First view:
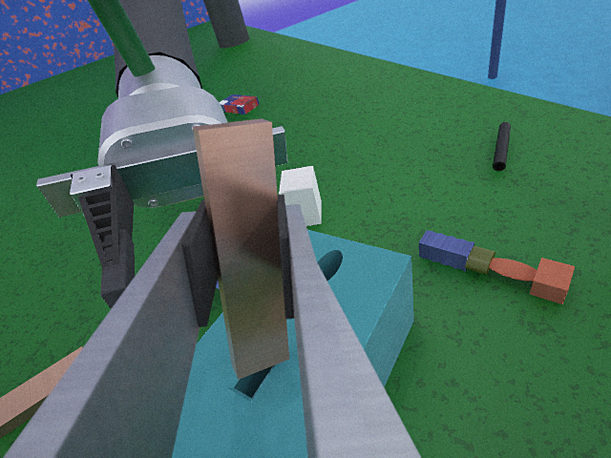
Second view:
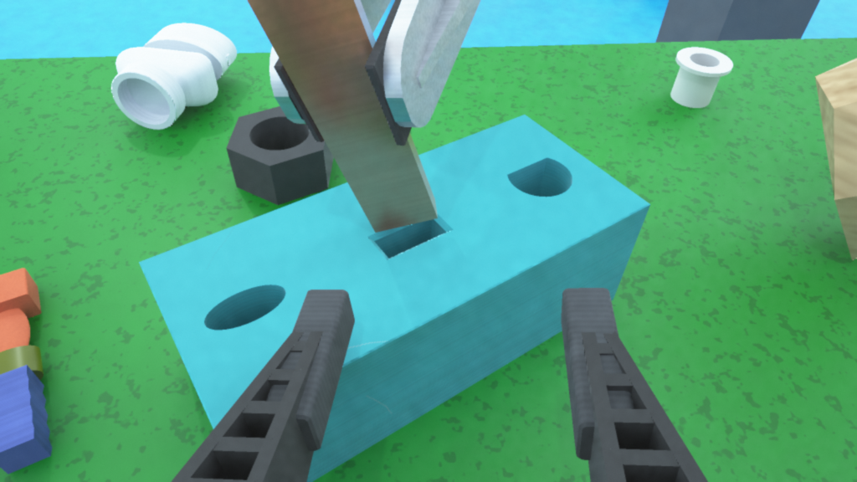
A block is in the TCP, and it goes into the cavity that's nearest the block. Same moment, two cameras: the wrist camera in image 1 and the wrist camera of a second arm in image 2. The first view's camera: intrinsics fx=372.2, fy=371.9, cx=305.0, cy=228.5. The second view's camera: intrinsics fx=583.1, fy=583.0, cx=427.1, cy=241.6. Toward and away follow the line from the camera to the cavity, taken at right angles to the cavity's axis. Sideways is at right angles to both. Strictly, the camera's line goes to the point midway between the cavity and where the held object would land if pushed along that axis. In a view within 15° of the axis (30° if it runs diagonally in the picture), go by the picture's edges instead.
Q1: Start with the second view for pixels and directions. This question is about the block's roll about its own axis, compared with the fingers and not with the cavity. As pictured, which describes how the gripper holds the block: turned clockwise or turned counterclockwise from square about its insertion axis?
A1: It's held turned counterclockwise from square.
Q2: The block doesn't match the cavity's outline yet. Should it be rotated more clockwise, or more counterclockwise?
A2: It should be rotated more counterclockwise.
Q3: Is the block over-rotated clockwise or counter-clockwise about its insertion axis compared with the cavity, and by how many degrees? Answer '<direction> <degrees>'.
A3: clockwise 29
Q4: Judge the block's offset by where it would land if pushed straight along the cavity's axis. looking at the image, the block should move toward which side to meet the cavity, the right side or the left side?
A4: the right side
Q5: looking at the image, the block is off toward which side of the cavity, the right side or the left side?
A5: the left side
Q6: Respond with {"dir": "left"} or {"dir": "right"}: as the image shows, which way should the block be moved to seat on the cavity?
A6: {"dir": "right"}
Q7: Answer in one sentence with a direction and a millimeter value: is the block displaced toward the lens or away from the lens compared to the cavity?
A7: It is displaced 2.2 mm away from the lens.
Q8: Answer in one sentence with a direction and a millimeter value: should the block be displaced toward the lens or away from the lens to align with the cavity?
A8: It should be displaced 2.2 mm toward the lens.
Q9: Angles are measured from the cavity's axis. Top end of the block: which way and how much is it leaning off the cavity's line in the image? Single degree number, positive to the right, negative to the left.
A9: -15°
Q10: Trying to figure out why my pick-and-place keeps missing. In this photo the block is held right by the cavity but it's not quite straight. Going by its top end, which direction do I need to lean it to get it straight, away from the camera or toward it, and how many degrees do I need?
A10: Away from the camera, 11°
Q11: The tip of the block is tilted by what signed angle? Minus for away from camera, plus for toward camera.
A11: -11°
